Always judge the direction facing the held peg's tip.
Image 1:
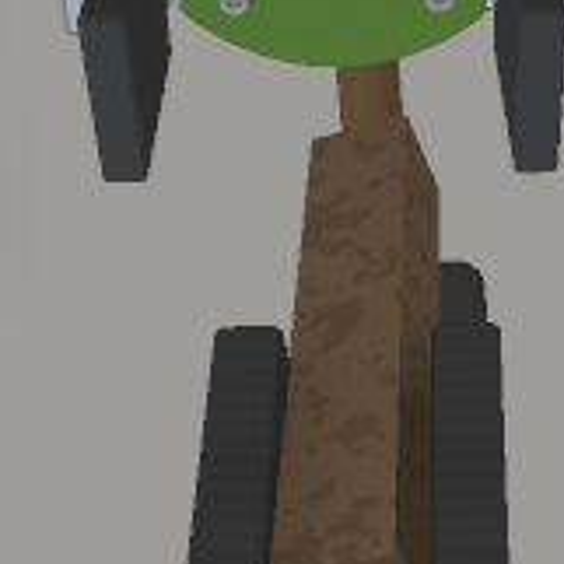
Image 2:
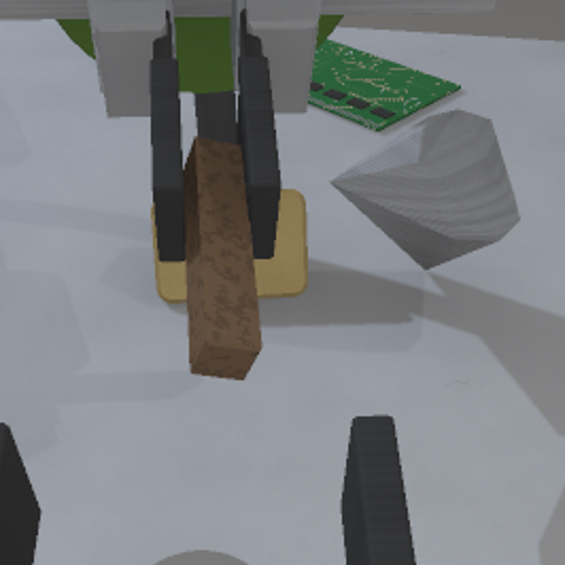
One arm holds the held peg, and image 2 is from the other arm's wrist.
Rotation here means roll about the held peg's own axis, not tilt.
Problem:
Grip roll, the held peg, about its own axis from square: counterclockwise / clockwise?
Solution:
clockwise
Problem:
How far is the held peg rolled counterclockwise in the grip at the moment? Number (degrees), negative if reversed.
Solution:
-17
